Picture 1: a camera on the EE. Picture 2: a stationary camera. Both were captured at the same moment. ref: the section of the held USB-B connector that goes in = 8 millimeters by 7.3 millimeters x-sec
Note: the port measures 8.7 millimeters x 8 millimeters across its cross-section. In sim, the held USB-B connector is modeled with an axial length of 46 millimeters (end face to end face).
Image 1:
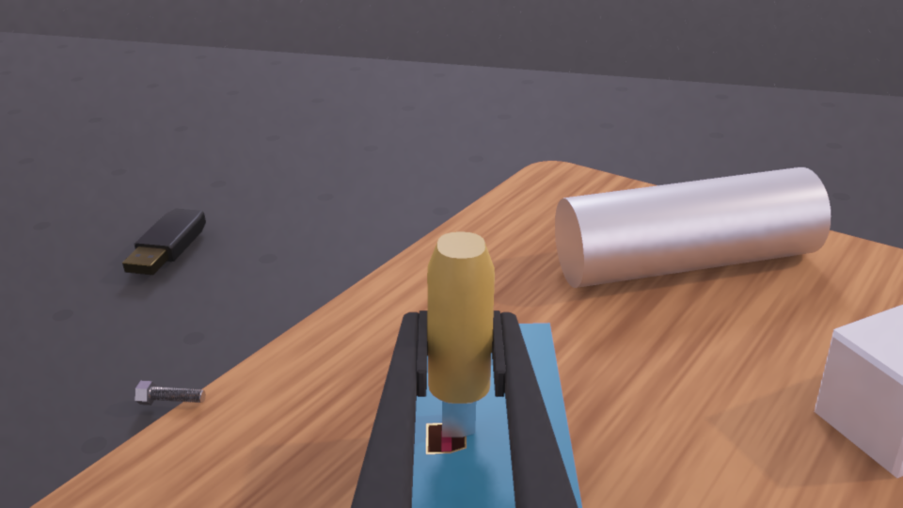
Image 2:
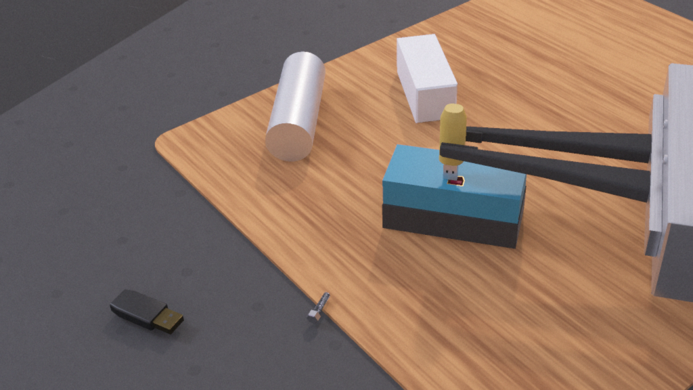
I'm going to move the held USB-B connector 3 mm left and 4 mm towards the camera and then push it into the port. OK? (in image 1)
No. Tilt the held USB-B connector's upper end 2° left, pivoting on its tip. Then make that move, and push it straight in.
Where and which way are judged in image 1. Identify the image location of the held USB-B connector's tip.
(458, 425)
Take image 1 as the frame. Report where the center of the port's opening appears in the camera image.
(446, 438)
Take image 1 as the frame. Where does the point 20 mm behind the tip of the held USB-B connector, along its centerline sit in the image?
(459, 353)
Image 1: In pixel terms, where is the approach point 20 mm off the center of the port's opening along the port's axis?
(442, 365)
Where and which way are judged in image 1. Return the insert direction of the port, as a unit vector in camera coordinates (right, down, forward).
[0.03, 0.86, 0.52]
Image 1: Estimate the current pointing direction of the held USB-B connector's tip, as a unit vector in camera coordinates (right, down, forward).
[-0.01, 0.86, 0.51]
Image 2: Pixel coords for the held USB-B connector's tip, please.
(450, 176)
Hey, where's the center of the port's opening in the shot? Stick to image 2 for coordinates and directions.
(456, 180)
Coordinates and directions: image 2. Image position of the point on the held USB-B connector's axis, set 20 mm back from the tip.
(452, 147)
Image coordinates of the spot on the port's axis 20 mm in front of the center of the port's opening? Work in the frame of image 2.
(457, 152)
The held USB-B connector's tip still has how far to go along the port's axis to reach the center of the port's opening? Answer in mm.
0 mm
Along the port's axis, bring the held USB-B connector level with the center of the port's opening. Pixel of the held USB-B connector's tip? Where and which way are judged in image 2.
(450, 176)
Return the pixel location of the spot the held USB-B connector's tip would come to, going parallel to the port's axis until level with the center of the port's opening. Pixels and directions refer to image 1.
(458, 426)
